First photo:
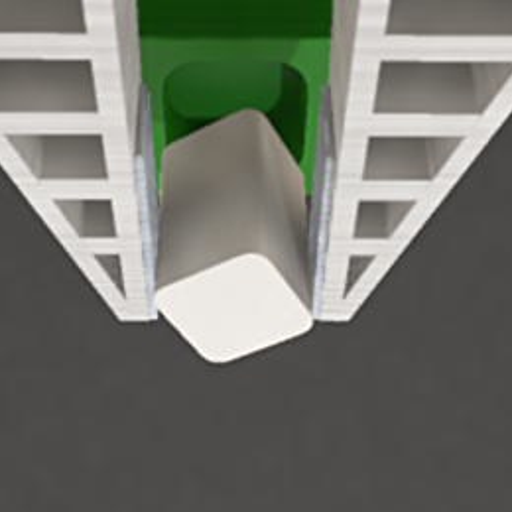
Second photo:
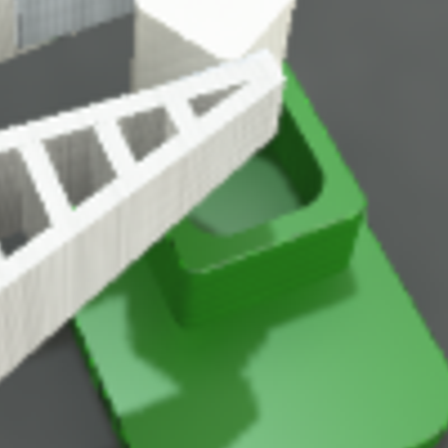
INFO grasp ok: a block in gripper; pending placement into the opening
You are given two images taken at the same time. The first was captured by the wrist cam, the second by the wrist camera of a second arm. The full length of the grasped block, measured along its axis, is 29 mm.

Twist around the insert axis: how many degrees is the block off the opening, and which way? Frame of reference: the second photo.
30°, counterclockwise
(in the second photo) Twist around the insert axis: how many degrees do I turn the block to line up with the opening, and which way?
30°, clockwise
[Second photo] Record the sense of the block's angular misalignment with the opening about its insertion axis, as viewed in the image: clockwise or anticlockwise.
anticlockwise
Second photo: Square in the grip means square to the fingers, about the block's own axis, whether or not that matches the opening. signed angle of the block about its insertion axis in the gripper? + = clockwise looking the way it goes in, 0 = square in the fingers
-30°
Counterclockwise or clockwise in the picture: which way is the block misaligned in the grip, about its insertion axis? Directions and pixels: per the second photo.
counterclockwise
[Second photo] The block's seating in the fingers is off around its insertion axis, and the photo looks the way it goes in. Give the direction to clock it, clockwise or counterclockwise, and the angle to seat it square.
clockwise, 30°
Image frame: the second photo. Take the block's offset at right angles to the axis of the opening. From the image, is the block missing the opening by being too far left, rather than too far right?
Yes
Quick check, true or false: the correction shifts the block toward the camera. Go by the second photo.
False
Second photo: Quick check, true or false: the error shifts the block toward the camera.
True
